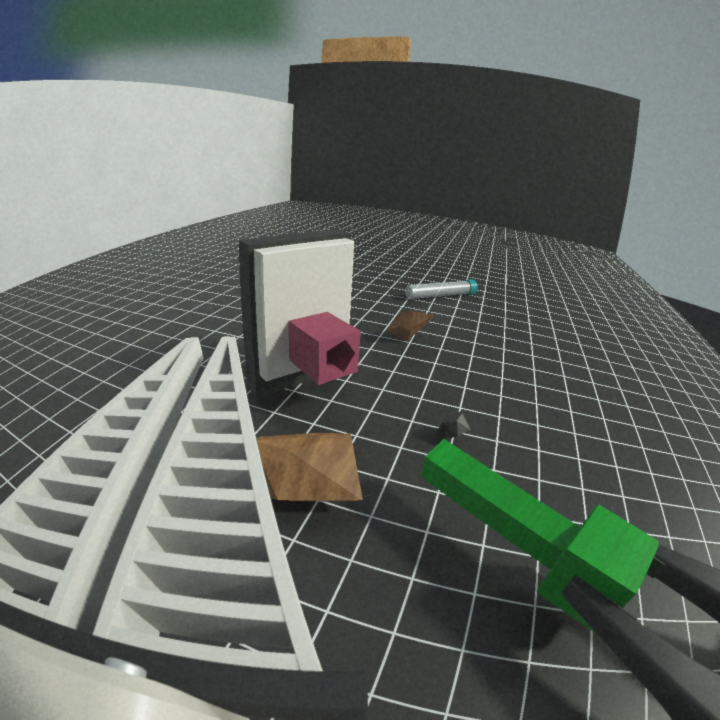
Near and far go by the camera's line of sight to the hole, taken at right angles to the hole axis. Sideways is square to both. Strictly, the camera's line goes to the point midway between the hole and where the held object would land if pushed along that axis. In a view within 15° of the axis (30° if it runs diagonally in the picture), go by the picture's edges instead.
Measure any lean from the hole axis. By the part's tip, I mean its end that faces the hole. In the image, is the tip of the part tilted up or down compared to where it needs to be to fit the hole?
down
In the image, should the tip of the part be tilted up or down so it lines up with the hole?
up
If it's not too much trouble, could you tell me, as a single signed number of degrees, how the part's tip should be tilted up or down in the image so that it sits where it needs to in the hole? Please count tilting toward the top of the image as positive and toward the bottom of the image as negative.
+2°
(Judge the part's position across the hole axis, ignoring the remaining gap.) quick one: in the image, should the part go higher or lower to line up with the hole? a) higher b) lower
a
